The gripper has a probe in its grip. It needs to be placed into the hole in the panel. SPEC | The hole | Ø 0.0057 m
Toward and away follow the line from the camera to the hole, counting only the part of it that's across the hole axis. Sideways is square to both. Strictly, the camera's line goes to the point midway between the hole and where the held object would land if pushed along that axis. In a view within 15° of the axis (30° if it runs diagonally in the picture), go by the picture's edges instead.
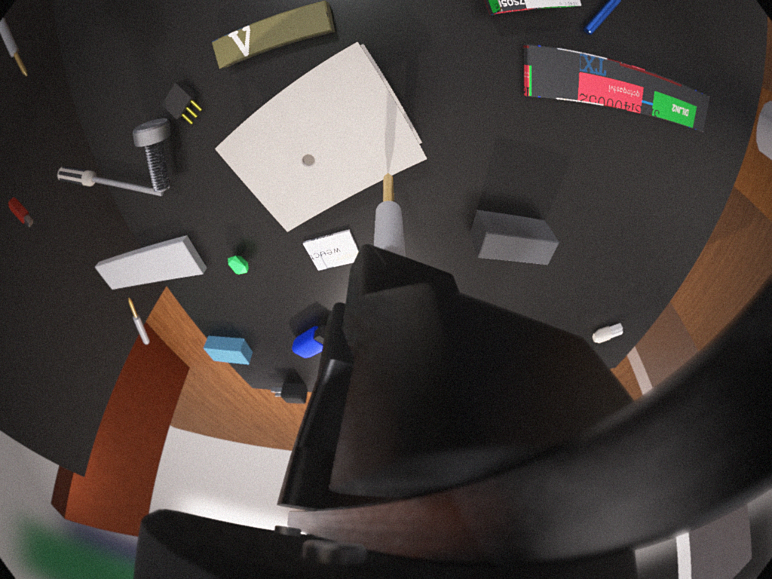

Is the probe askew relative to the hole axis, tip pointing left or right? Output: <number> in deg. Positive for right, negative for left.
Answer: -0.1
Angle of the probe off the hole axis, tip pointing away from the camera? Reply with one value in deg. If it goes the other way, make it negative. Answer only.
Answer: 2.5
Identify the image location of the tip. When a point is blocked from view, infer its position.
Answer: [388, 173]
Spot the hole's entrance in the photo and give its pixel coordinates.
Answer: [308, 160]
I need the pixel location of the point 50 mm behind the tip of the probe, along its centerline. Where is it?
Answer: [389, 234]
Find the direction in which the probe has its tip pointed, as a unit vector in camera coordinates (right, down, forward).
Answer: [0.00, -0.69, 0.72]
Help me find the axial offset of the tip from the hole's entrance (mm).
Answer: 0.2 mm
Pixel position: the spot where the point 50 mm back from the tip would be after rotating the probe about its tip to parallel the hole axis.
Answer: [385, 239]
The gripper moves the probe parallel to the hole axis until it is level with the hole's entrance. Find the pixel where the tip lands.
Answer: [388, 173]
